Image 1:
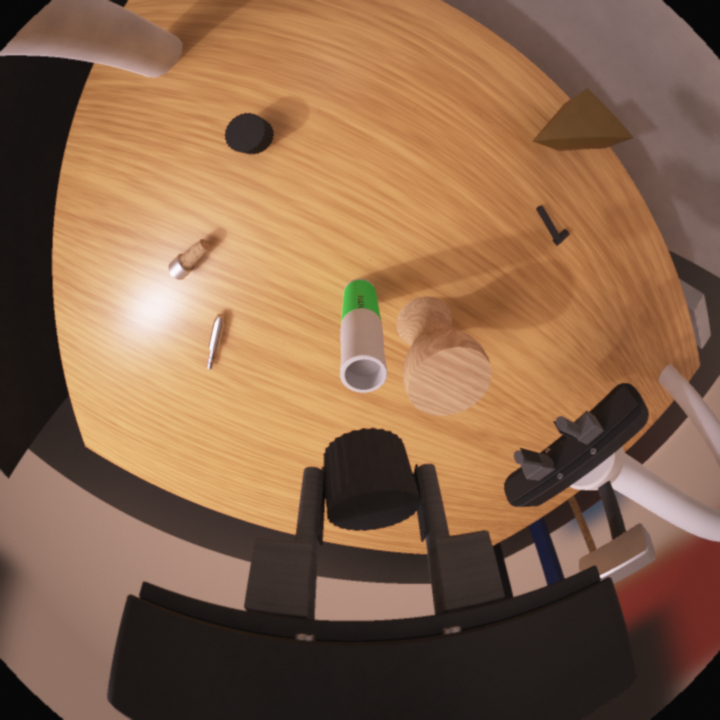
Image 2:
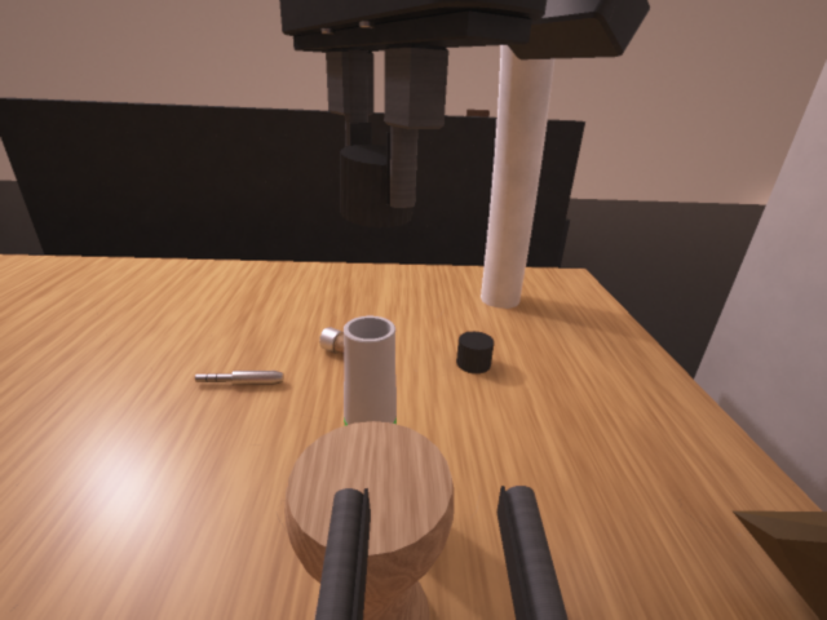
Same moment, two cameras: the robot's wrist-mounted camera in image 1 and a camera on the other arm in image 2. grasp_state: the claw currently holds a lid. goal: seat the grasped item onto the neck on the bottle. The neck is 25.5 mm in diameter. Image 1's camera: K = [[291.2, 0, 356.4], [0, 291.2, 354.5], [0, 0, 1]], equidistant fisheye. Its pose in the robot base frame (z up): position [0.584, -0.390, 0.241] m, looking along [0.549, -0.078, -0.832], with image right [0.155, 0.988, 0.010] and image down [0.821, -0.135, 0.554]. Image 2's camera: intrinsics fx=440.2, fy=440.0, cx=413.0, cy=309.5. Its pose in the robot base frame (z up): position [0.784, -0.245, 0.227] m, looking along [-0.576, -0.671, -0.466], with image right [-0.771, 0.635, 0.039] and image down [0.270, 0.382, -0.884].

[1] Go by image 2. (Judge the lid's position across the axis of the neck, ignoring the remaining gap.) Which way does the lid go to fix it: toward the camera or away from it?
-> Toward the camera, 3.2 mm.

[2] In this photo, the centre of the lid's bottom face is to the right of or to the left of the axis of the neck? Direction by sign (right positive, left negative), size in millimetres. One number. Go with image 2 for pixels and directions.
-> 3.3

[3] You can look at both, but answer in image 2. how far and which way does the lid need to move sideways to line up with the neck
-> 3.3 mm left

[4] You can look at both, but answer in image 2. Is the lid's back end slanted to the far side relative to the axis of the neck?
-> no

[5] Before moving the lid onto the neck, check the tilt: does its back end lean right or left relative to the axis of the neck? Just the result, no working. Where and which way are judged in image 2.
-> right

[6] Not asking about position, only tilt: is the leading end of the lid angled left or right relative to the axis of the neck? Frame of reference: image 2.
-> left
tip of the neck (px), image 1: (363, 375)
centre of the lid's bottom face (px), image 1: (364, 454)
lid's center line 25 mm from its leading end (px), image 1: (374, 512)
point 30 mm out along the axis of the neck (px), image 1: (365, 415)
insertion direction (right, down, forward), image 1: [-0.01, -0.55, 0.83]
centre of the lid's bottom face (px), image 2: (376, 213)
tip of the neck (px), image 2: (369, 327)
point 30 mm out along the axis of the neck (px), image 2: (369, 271)
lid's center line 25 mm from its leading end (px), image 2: (379, 154)
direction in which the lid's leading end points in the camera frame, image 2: [-0.09, 0.83, 0.55]
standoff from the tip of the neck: 55.9 mm
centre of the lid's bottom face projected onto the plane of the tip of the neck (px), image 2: (376, 324)
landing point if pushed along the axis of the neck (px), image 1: (361, 368)
